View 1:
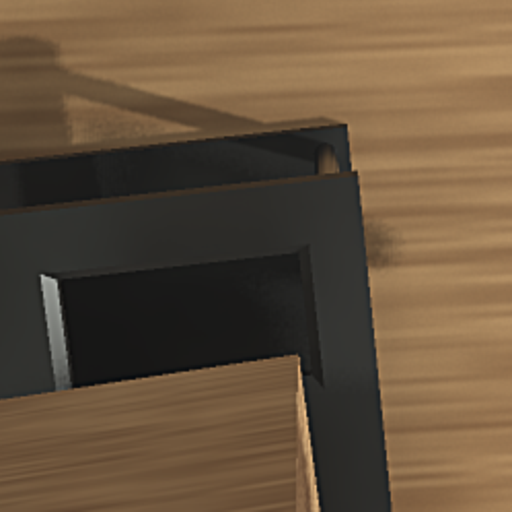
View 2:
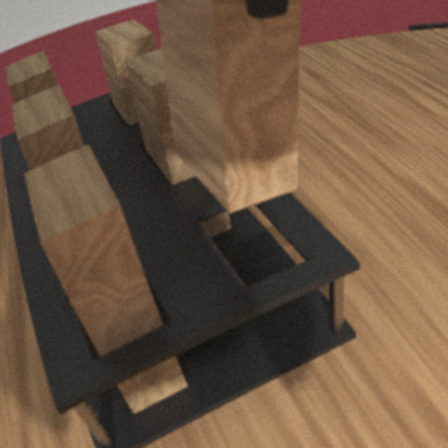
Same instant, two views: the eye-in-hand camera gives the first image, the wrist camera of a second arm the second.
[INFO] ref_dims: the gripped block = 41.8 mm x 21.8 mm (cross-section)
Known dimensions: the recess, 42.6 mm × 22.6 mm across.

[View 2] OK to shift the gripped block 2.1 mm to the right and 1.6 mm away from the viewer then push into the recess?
Not yet. Tilt the gripped block's back end 3 degrees to the left, pivoting on its tip. Then make that move, and guide it straight in.
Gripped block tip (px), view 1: x=158, y=454
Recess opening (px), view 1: x=184, y=332
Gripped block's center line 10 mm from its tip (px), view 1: x=143, y=503
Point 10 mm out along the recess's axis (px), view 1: x=174, y=363
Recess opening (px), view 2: x=248, y=234
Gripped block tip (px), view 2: x=232, y=169
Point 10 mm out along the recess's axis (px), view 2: x=245, y=211
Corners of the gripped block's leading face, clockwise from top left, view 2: x=176, y=153, x=234, y=134, x=297, y=189, x=229, y=213
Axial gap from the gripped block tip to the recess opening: 28.6 mm
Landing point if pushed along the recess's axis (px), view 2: x=242, y=238
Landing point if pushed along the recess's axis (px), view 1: x=190, y=346
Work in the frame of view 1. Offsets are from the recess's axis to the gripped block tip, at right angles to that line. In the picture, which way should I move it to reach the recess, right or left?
left
